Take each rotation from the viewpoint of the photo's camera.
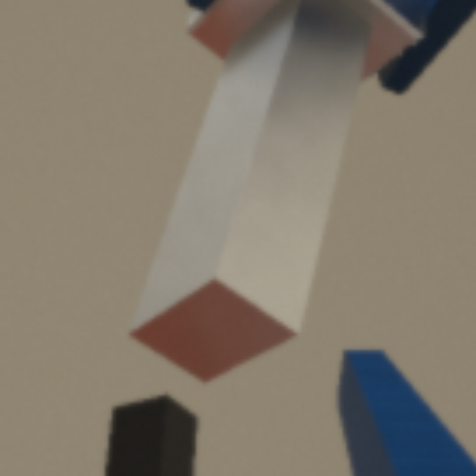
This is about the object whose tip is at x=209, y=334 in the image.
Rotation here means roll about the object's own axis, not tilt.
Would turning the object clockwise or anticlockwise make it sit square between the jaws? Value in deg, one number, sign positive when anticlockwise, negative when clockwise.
+15
